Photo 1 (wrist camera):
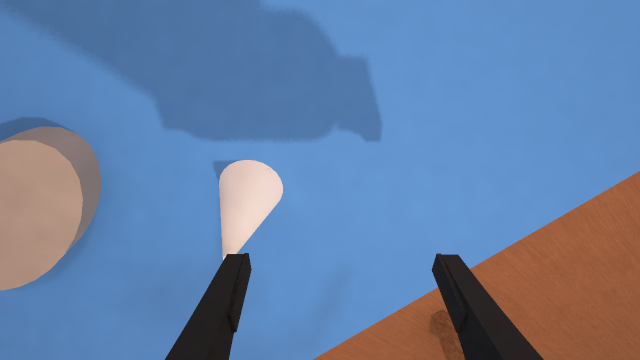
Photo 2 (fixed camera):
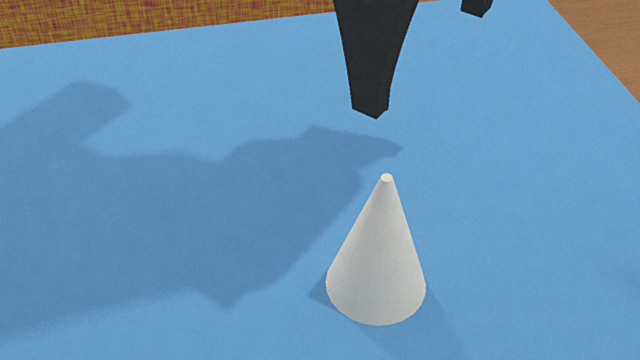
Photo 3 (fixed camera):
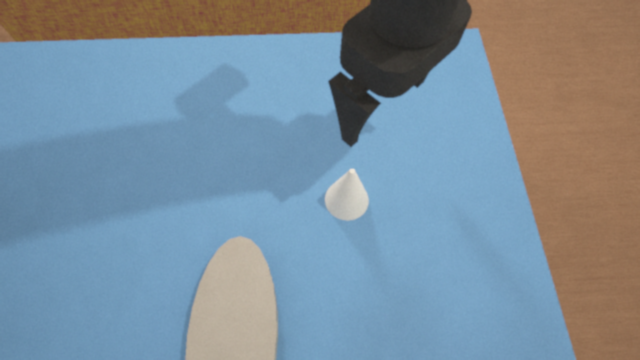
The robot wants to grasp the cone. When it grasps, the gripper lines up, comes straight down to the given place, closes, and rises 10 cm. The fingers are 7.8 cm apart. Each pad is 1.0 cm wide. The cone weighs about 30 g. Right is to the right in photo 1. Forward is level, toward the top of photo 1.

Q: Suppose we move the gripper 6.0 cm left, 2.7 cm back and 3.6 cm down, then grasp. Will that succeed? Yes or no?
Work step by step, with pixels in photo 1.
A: Open fingertips: (164, 245) and (300, 246)
Their height above the table: 4.2 cm
Way in: clear.
The fingers overlap it by 0.6 cm from their tips.
They only catch its edge, so the first finger pushes it aside.
Answer: No

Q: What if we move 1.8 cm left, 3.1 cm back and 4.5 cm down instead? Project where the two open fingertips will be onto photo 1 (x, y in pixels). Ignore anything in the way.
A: (240, 238) and (369, 238)
